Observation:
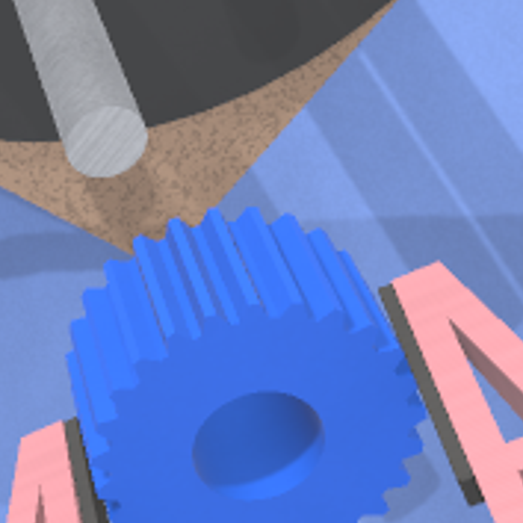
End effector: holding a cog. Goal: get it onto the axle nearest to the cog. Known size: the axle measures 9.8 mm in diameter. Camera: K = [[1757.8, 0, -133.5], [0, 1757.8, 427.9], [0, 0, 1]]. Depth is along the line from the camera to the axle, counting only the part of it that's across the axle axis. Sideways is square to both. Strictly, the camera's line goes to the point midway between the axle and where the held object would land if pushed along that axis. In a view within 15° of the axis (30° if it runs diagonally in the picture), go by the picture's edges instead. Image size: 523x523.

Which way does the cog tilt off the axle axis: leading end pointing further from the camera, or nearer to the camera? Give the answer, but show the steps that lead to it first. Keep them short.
Leading end at (218, 343)
10 mm back along its center line: (239, 397)
If it were straight, that would be at (244, 406)
The difference has a component of 9.7 px nearer to the camera
At about 7.45 px/mm, that's 9.7 / 7.45 = 1.3 mm
Its tail end leans asin(1.3 / 10) = 7° that way, so its leading end points further from the camera
Answer: further
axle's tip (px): (106, 142)
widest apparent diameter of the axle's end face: 84 px
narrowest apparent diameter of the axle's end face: 68 px
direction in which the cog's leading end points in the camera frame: [-0.04, -0.56, 0.83]
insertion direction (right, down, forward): [-0.10, -0.65, 0.75]

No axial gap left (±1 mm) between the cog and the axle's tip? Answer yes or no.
no
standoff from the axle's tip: 39.4 mm
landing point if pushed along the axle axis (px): (135, 138)
